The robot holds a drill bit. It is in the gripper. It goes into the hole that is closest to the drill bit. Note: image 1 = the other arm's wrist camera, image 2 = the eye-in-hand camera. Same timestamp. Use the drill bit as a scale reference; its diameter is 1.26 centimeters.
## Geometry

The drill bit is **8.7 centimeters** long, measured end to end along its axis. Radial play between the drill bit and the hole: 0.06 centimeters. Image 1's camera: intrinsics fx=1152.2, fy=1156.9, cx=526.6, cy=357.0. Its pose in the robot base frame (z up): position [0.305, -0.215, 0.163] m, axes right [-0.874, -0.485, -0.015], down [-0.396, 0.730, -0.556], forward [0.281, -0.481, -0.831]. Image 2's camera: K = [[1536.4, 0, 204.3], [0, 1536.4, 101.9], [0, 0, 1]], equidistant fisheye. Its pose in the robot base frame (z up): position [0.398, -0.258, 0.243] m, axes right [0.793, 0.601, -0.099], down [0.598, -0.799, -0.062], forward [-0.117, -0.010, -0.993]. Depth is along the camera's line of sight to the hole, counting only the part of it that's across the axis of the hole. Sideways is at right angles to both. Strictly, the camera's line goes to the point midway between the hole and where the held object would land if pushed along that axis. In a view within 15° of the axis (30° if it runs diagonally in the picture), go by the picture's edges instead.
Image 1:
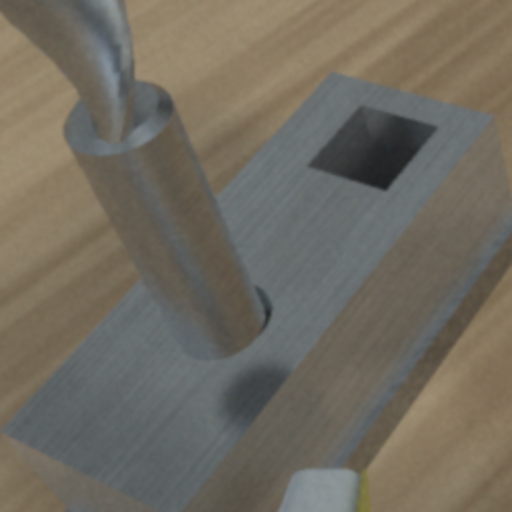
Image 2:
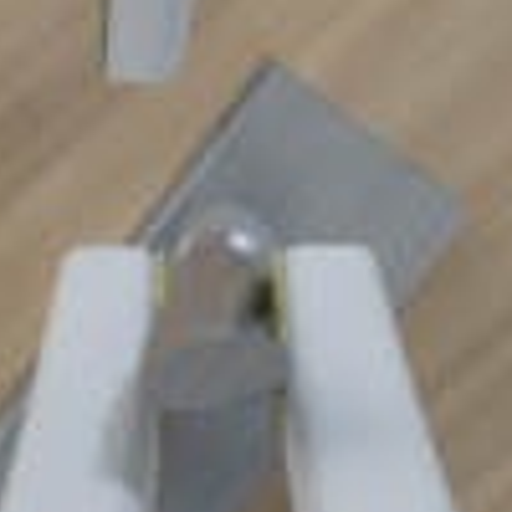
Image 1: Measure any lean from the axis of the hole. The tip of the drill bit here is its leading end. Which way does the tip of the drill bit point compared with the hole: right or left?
Left
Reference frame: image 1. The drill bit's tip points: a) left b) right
a
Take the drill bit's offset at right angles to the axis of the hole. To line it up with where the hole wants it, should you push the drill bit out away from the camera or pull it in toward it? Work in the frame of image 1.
Push out
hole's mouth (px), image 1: (227, 317)
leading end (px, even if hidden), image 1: (222, 330)
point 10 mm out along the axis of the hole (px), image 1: (202, 272)
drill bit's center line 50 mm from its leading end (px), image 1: (73, 26)
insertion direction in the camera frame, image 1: [0.14, 0.61, 0.78]
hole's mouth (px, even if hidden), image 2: (239, 305)
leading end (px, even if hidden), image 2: (225, 248)
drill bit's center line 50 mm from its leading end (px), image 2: (220, 303)
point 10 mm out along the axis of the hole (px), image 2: (241, 317)
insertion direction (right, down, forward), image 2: [-0.02, -0.02, 1.00]
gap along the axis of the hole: 7 mm
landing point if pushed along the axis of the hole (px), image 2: (223, 242)
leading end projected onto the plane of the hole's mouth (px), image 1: (240, 362)
